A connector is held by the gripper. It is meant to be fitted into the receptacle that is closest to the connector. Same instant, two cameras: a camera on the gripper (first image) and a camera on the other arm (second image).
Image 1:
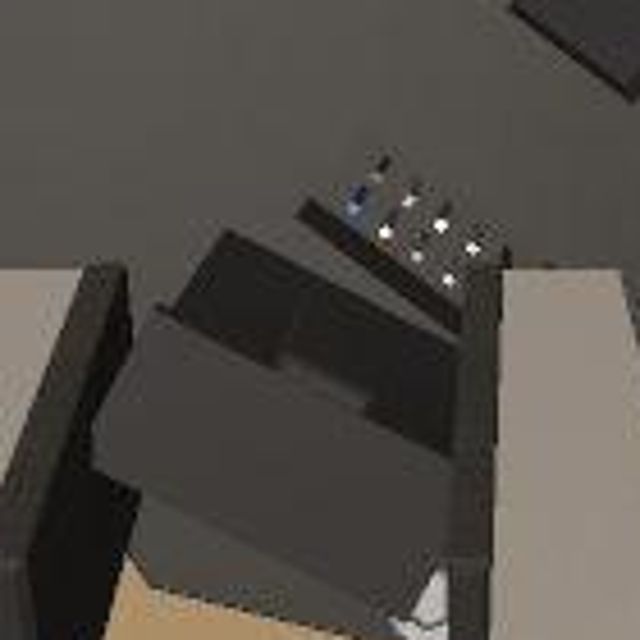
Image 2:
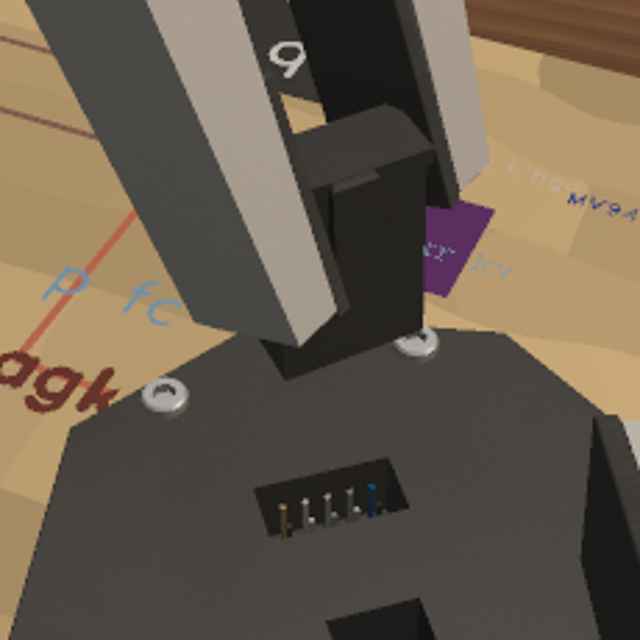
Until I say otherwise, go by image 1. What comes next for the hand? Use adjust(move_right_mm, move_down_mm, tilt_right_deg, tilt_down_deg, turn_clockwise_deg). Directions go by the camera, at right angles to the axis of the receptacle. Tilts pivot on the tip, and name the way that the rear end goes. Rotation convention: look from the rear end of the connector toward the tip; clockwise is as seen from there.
adjust(5.6, -2.8, -1, -1, 9)
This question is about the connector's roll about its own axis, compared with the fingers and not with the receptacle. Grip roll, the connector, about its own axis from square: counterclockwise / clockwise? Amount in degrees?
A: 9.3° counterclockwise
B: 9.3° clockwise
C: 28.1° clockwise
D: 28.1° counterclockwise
C
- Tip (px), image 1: (321, 347)
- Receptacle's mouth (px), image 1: (427, 243)
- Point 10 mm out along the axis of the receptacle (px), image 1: (420, 267)
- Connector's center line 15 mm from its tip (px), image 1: (301, 406)
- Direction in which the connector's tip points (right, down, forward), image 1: [-0.02, -0.16, 0.99]
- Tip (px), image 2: (339, 333)
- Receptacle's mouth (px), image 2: (331, 498)
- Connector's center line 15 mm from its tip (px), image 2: (335, 240)
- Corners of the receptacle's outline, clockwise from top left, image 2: (252, 488), (388, 456), (410, 508), (270, 541)
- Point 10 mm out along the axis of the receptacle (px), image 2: (330, 447)
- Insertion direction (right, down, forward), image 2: [0.00, 0.68, 0.73]
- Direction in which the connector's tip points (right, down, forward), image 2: [0.03, 0.68, 0.73]
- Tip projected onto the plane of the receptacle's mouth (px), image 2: (338, 460)
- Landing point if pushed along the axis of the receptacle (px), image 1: (353, 281)
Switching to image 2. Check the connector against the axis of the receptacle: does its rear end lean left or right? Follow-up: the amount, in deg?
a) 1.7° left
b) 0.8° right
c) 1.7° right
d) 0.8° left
a
